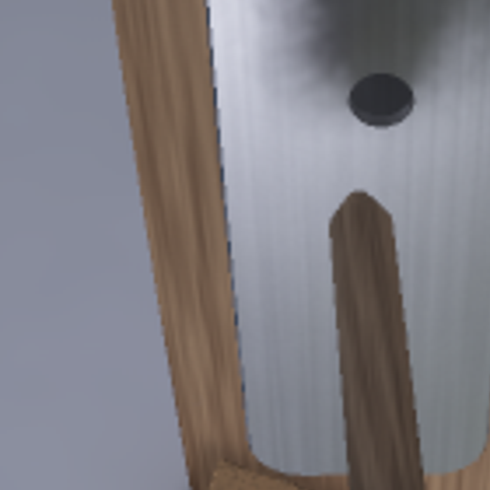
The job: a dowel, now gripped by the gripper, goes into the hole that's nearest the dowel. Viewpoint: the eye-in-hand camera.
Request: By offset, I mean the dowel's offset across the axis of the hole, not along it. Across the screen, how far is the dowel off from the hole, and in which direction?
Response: 2.4 mm to the left
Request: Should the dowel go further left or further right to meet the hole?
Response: right
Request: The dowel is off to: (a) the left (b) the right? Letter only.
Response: a
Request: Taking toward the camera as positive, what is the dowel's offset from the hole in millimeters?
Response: -4.8 mm
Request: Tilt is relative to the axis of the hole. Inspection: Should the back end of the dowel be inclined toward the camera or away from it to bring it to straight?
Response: The back end should be inclined 6° toward the camera.
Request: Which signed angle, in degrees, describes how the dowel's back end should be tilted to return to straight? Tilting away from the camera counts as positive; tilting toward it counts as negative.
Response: -6°
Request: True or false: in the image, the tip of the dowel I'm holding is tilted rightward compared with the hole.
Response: False
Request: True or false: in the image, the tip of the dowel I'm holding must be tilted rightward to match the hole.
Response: True
